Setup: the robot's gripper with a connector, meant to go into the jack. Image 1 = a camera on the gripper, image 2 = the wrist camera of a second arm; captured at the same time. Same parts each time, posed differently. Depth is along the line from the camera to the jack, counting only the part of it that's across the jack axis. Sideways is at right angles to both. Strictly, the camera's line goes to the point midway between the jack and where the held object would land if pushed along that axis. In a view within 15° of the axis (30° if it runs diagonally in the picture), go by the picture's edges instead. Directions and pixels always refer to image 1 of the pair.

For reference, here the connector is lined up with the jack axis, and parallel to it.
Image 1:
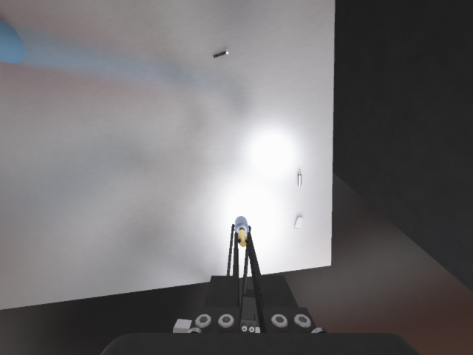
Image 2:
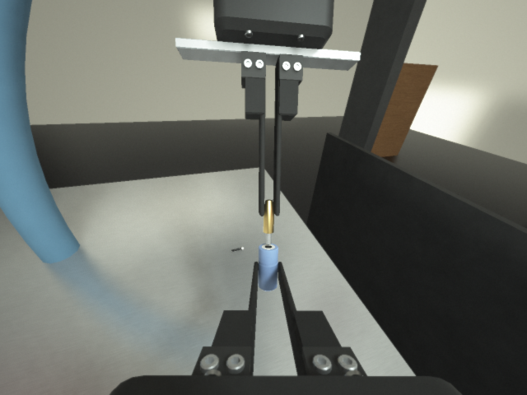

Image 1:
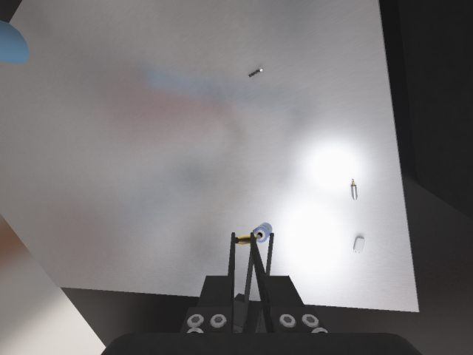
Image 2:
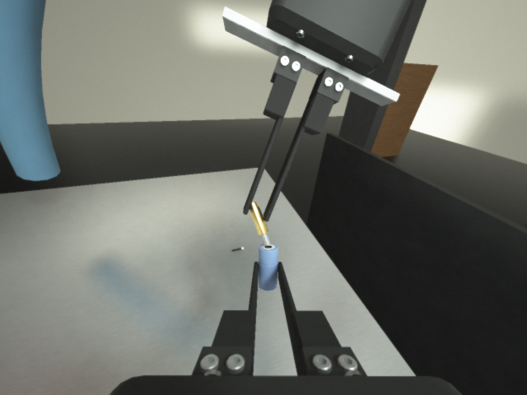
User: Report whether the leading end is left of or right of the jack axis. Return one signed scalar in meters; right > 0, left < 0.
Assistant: -0.001
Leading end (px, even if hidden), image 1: (259, 237)

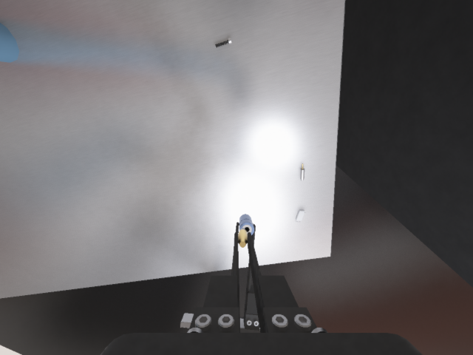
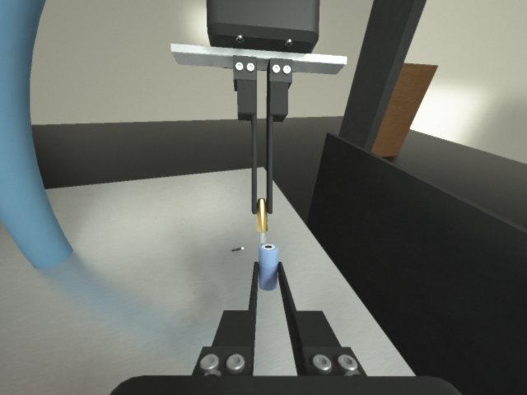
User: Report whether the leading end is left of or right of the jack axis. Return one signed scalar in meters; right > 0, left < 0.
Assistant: -0.005
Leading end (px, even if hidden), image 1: (242, 229)

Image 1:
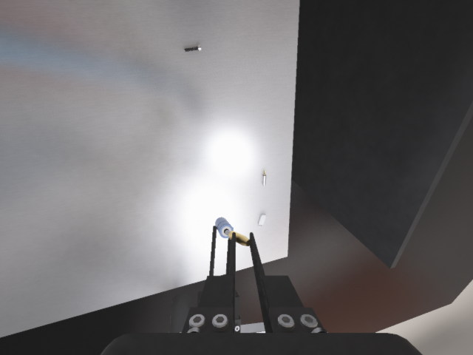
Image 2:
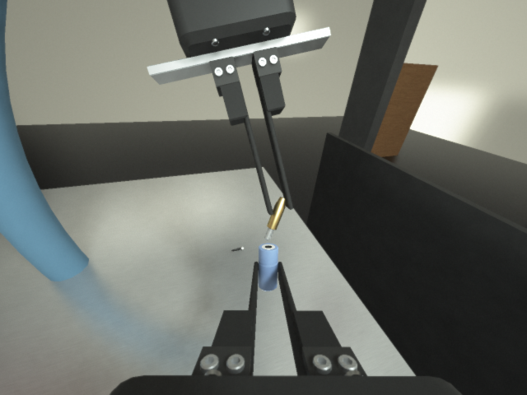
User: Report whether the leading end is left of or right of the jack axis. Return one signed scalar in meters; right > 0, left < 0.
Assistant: -0.001
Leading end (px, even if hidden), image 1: (226, 232)

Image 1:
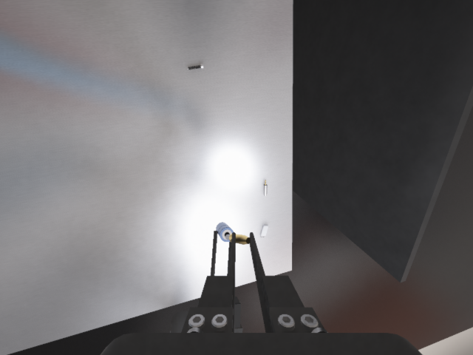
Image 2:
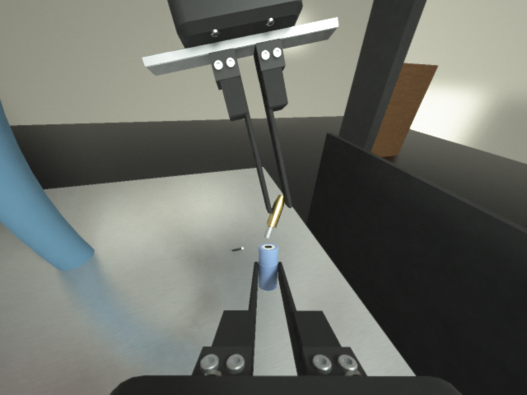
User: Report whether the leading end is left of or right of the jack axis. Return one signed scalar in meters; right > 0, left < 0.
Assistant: -0.001
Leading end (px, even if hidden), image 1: (227, 236)

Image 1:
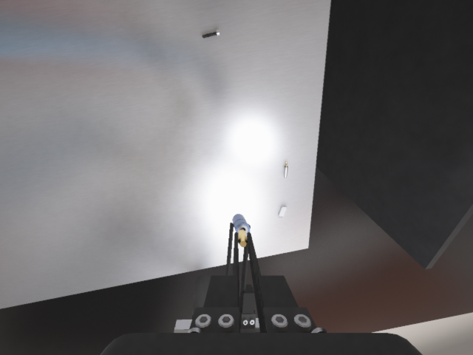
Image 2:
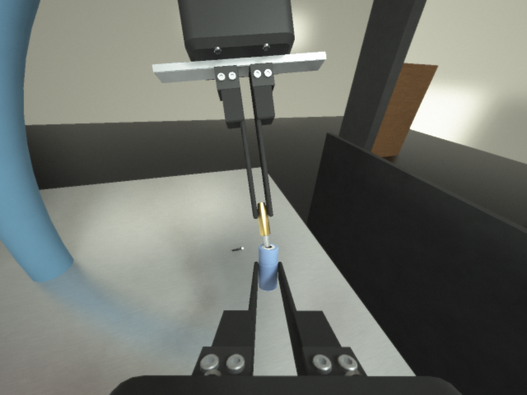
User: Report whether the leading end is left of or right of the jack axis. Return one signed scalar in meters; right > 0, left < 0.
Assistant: -0.001
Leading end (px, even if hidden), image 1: (241, 230)
